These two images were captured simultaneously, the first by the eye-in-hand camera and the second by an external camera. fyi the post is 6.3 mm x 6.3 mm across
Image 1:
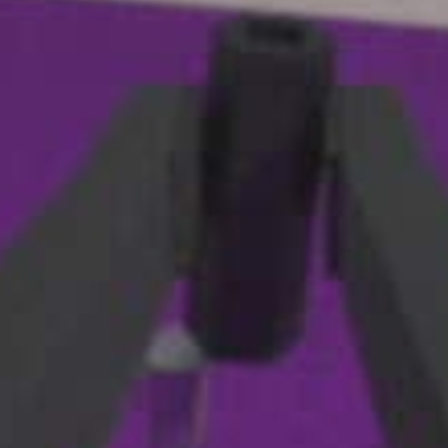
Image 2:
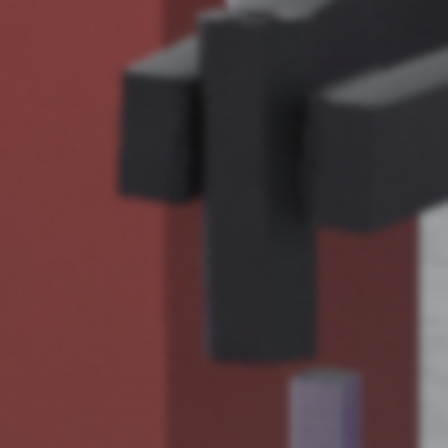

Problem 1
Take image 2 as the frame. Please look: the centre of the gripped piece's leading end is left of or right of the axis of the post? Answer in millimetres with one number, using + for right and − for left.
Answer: -8
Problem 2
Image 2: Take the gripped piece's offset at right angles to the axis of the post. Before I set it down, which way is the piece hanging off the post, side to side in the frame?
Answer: Left
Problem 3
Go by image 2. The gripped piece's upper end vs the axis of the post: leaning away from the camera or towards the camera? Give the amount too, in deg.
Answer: away, 3.2°
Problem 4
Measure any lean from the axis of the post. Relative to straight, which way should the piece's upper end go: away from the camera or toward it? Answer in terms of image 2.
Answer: Its upper end should go toward the camera.
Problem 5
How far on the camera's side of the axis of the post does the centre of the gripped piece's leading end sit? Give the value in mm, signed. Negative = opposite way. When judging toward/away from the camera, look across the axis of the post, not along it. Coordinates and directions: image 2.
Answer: -1
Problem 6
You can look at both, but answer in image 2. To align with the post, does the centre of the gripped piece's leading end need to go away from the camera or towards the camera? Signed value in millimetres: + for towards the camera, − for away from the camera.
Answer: 1
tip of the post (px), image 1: (179, 355)
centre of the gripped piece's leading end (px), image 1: (241, 335)
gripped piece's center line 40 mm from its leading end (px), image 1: (274, 36)
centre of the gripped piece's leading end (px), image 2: (261, 356)
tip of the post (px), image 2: (325, 375)
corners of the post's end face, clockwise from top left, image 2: (289, 378), (313, 368), (361, 373), (338, 383)
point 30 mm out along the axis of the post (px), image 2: (325, 124)
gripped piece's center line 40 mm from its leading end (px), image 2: (254, 17)
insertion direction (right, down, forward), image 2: [0.00, 0.97, 0.26]
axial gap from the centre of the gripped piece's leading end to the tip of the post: 2 mm
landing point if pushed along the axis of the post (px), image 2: (261, 374)
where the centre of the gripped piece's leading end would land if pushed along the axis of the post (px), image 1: (240, 350)
